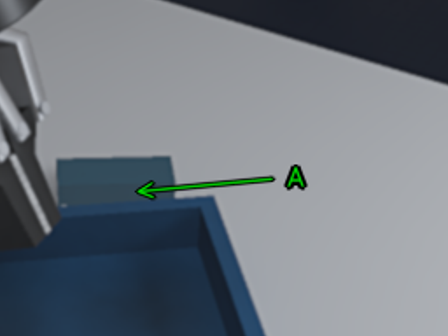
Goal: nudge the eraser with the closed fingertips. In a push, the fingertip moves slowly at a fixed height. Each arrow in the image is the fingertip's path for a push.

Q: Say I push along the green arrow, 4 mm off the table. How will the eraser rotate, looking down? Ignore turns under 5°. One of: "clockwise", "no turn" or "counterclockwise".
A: clockwise
